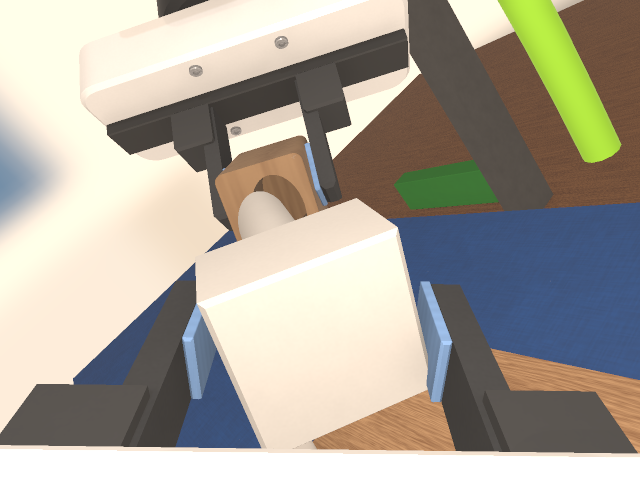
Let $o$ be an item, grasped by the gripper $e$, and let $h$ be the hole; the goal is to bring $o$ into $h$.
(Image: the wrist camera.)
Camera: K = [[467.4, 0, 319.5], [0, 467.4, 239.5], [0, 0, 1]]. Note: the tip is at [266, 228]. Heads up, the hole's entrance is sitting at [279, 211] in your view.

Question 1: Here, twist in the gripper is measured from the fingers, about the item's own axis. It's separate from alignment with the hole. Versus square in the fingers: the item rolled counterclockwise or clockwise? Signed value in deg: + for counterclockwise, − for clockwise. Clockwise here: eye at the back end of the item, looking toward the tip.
+17

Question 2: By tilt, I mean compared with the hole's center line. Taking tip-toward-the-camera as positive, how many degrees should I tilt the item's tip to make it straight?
7 degrees

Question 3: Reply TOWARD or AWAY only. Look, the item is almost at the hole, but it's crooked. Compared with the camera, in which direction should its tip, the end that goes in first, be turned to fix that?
TOWARD

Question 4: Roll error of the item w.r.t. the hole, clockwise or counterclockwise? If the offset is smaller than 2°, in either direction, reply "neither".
neither

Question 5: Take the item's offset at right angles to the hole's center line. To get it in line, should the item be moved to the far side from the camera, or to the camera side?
To the camera side, 4.6 mm.

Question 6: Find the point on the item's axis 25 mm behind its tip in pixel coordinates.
[279, 254]

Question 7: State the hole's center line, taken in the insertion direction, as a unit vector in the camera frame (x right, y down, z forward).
[0.01, -0.35, 0.94]

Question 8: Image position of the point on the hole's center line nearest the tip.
[277, 217]
